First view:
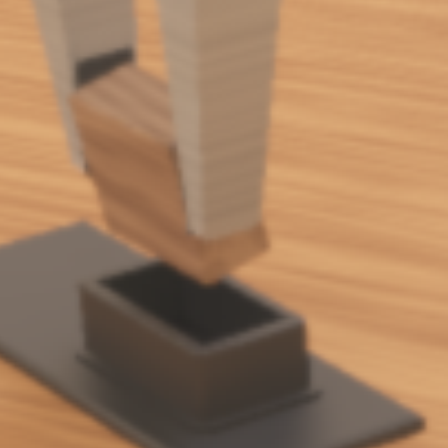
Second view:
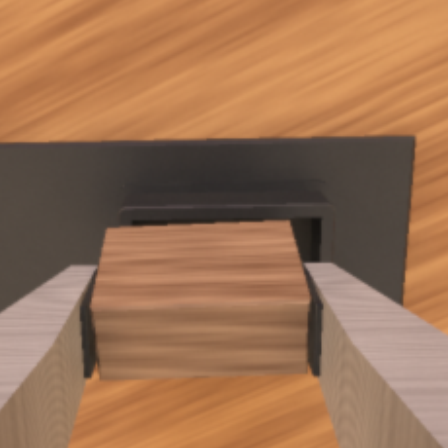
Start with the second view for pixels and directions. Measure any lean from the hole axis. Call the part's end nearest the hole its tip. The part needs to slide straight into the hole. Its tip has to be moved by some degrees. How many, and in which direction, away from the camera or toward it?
12 degrees, away from the camera.
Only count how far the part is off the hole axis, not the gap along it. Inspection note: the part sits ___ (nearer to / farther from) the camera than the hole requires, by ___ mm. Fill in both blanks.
Nearer to, 4 mm
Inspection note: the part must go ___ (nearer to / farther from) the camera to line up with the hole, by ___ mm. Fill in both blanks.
Farther from, 4 mm
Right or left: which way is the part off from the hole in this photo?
It's off to the left.
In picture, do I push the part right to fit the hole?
Yes
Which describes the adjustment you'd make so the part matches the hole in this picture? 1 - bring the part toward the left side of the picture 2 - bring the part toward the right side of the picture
2
